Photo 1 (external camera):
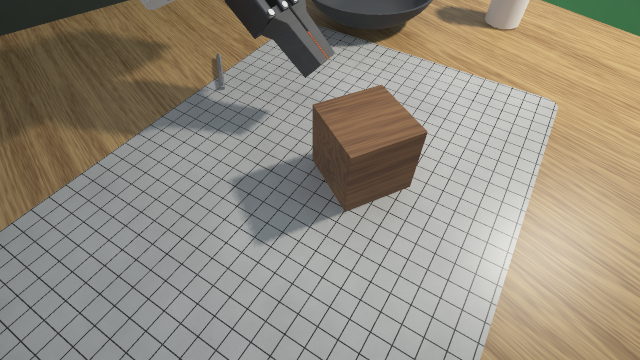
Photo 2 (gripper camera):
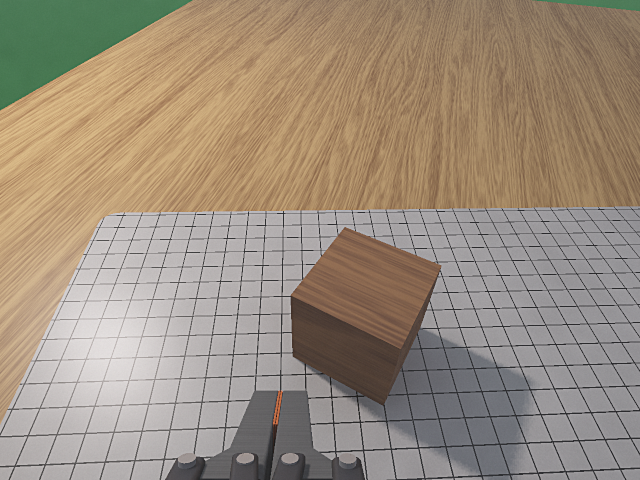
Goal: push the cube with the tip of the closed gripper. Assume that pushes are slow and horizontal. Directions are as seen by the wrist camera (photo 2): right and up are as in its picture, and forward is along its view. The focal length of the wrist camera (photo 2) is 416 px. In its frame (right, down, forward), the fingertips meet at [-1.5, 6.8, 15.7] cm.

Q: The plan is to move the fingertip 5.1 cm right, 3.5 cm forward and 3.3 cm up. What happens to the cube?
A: It slides, and turns counterclockwise by about 35° (seen from above).
